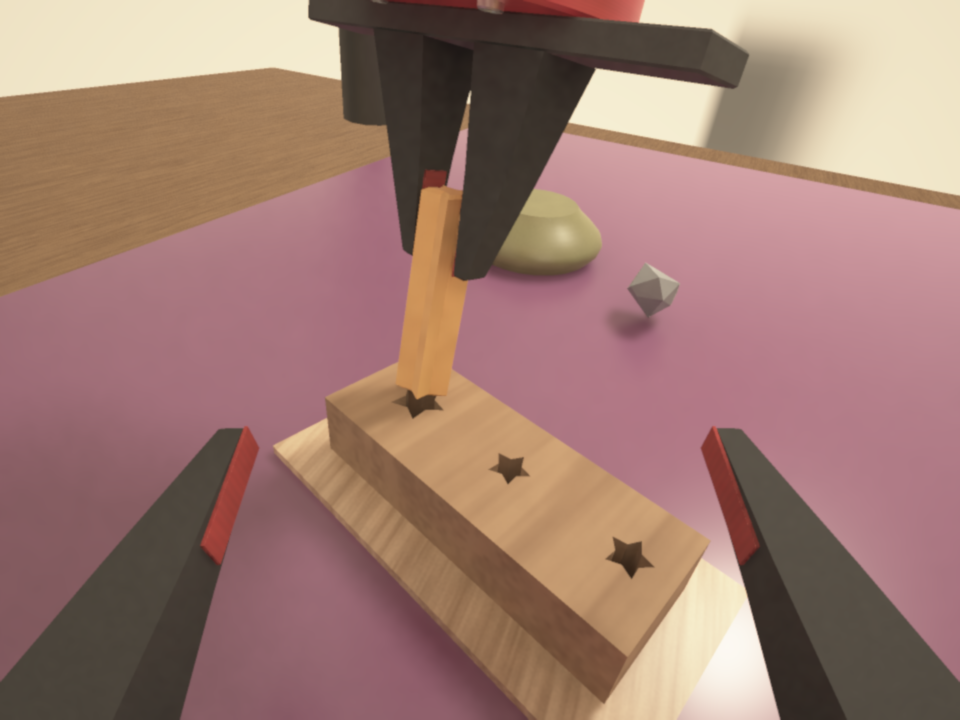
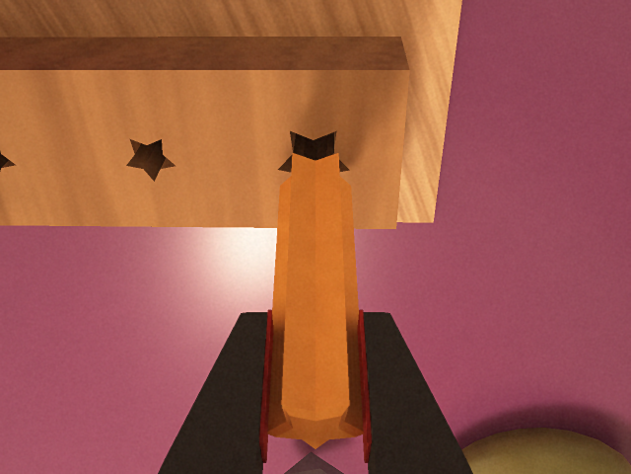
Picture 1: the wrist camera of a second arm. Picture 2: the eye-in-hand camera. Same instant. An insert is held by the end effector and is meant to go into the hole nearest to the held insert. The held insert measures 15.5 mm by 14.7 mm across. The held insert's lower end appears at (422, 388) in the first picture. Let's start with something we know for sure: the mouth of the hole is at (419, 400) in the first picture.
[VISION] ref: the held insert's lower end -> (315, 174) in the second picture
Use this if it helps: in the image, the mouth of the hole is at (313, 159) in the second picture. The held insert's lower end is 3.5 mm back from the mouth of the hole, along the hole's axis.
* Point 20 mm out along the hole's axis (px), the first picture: (420, 345)
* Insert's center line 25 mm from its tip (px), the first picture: (434, 311)
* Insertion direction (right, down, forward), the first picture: [-0.08, 0.81, 0.58]
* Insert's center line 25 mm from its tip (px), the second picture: (315, 262)
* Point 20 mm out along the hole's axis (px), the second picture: (309, 210)
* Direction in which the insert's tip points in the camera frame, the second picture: [0.00, -0.73, 0.68]
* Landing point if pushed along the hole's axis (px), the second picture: (316, 166)
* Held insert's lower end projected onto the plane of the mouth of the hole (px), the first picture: (422, 397)
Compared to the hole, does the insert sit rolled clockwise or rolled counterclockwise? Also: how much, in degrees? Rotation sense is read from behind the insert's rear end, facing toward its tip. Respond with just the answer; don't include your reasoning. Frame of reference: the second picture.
1 deg clockwise
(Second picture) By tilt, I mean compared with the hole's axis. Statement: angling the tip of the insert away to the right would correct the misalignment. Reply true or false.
true
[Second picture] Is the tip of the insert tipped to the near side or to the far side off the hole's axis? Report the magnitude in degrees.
11 deg to the near side
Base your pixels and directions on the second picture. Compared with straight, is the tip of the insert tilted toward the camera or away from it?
The tip is tilted 11° toward the camera.
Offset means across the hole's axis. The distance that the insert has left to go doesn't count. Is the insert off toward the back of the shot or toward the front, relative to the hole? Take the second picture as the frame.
Toward the back
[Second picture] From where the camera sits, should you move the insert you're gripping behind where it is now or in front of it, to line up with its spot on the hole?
In front
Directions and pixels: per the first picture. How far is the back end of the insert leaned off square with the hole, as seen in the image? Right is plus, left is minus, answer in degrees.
7°
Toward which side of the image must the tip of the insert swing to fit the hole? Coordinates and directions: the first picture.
Right
